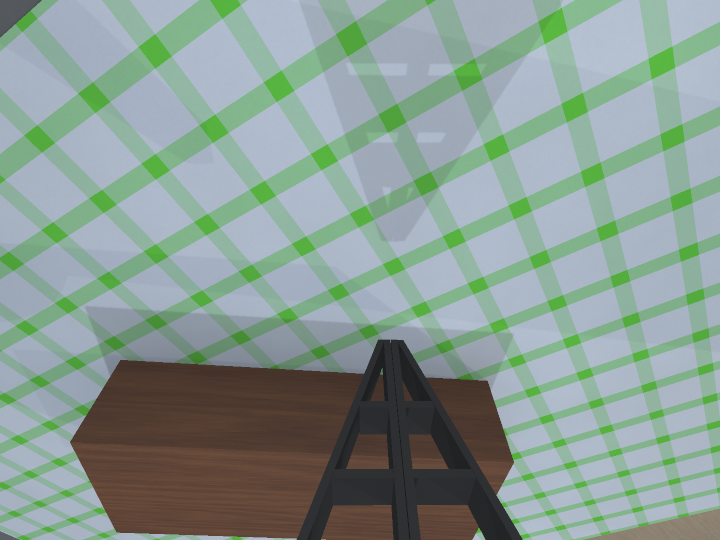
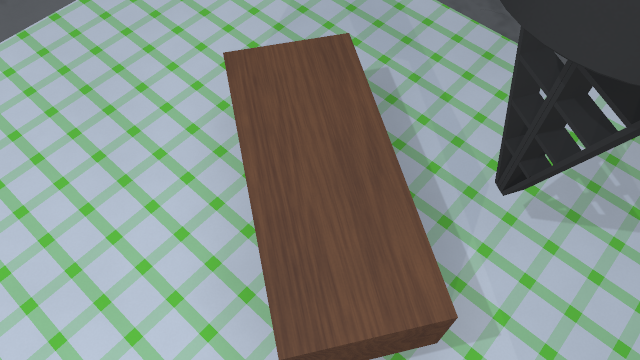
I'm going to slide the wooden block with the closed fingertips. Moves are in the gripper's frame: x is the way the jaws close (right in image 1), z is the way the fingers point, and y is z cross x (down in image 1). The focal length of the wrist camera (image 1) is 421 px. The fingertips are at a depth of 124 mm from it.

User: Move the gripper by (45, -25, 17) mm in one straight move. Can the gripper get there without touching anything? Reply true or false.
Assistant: true
